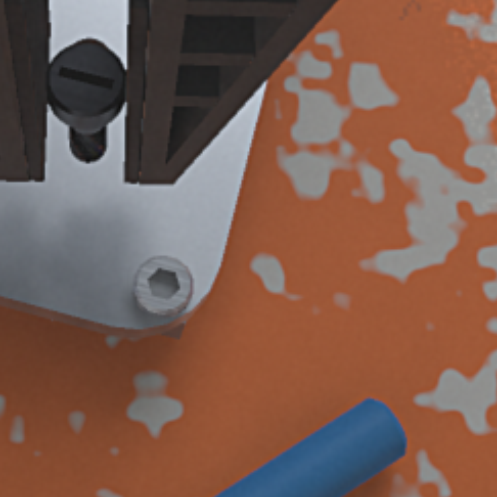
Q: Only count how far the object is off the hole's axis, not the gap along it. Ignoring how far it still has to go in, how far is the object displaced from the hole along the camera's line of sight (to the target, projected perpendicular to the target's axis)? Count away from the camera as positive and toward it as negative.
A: -15.6 mm
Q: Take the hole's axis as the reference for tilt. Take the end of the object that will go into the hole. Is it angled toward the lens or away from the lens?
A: Away from the lens
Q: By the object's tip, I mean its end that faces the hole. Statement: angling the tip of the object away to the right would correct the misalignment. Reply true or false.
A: false
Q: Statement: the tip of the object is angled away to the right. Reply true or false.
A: true
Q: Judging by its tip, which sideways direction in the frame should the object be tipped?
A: Left
